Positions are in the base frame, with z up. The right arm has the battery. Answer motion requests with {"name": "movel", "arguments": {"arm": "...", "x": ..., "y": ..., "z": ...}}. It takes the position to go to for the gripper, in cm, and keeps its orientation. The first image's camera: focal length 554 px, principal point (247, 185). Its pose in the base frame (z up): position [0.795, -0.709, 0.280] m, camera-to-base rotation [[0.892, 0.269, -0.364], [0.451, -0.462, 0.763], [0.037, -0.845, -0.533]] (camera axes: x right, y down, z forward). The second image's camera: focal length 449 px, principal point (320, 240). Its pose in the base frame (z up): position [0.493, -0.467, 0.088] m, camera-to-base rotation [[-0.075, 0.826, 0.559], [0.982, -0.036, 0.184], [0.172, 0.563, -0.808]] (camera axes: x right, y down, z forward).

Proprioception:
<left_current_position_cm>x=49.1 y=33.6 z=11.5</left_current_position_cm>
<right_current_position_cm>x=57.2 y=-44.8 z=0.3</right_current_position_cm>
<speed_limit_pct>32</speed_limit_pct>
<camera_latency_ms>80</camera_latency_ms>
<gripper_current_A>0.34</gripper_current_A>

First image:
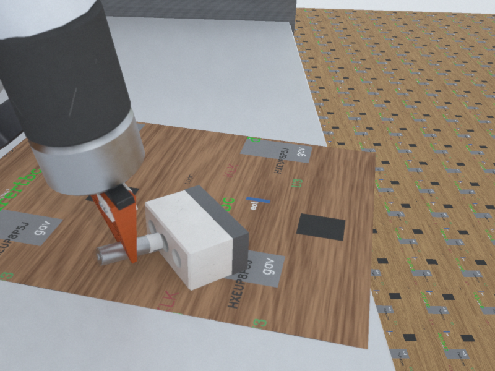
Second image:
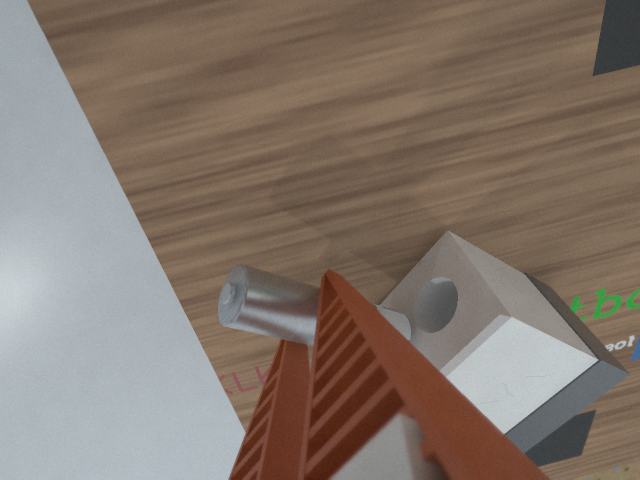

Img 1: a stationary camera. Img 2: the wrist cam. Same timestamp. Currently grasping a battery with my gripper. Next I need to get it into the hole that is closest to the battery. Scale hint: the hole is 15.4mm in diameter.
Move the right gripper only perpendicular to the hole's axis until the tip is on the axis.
{"name": "movel", "arguments": {"arm": "right", "x": 57.7, "y": -45.1, "z": 0.5}}

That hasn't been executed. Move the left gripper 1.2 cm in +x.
{"name": "movel", "arguments": {"arm": "left", "x": 50.3, "y": 33.6, "z": 11.5}}
